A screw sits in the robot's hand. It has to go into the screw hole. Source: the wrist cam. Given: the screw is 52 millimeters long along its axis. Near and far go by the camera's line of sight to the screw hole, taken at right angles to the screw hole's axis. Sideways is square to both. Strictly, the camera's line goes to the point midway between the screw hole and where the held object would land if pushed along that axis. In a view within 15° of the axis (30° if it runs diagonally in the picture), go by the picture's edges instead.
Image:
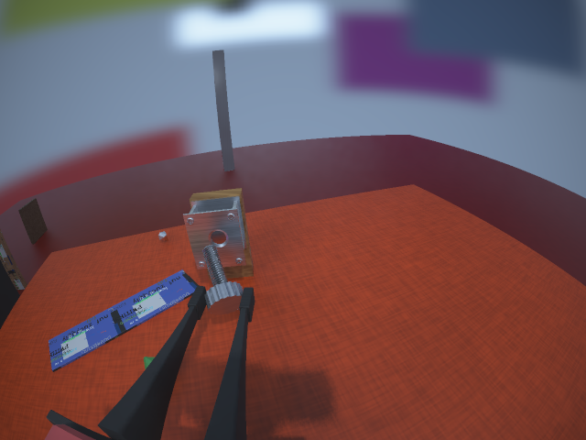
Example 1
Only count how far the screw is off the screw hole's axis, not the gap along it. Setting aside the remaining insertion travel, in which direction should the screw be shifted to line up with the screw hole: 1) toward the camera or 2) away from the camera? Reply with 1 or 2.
1
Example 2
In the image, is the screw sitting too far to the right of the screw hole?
No
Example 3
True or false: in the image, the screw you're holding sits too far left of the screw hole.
True
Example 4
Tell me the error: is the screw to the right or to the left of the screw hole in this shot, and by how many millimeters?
To the left, 4.7 millimeters
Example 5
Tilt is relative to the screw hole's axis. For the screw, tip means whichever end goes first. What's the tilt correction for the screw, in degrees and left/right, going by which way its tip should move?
25° right
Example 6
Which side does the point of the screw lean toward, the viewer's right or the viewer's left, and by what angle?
The viewer's left, 25°
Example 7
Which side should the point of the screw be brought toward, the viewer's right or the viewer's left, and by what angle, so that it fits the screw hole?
The viewer's right, 25°
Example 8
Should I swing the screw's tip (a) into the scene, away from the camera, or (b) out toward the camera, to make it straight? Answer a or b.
a
